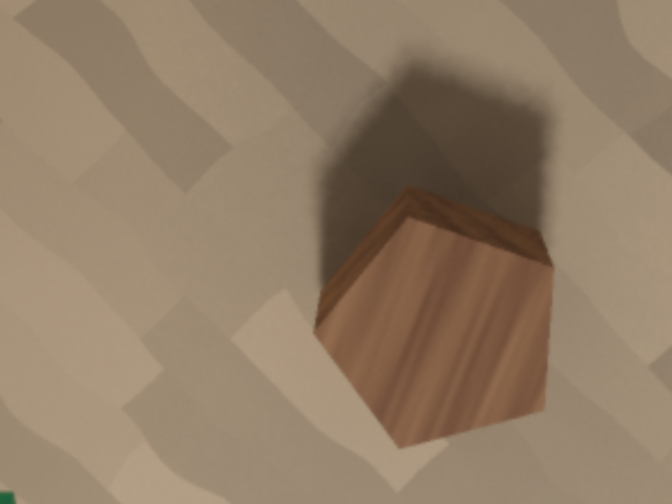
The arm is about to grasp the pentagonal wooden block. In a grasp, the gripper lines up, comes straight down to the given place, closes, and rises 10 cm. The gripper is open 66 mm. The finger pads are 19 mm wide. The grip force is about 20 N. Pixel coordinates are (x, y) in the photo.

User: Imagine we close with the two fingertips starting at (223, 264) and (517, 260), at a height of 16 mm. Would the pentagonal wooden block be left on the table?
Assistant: Yes
